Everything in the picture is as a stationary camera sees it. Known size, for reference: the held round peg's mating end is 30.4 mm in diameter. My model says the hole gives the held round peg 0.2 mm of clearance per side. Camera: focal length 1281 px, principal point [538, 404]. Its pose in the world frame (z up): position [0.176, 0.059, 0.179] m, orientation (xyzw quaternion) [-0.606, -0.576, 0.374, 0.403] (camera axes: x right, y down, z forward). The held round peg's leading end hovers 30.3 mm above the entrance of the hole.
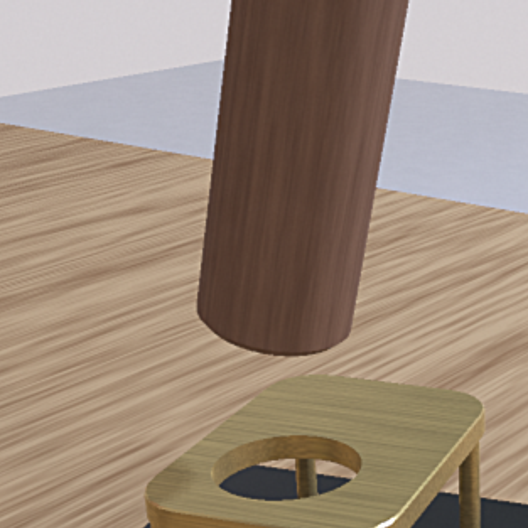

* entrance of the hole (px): [287, 466]

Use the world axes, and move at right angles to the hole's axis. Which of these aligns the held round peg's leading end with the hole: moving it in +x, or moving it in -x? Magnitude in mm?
1.9 mm +x

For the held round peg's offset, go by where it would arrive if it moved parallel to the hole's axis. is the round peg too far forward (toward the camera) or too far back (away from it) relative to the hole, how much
too far back, 2.0 mm

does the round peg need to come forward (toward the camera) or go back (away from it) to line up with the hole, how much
forward, 2.0 mm

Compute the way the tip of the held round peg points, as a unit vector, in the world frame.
[-0.08, -0.21, -0.97]

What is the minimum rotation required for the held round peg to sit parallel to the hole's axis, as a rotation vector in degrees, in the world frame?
[12, -5, 0]
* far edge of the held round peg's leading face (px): [272, 297]
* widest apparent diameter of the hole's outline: 151 px
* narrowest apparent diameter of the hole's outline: 64 px
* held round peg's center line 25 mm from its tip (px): [290, 208]
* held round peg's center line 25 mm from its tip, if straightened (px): [264, 202]
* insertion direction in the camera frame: [-0.01, 0.92, 0.40]

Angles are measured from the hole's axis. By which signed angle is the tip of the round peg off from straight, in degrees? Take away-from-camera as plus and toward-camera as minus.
+6°

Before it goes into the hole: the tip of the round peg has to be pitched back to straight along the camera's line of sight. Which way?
Toward the lens
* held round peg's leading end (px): [273, 325]

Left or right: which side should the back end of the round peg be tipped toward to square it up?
Left

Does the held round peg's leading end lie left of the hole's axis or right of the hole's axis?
left
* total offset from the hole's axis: 2.1 mm
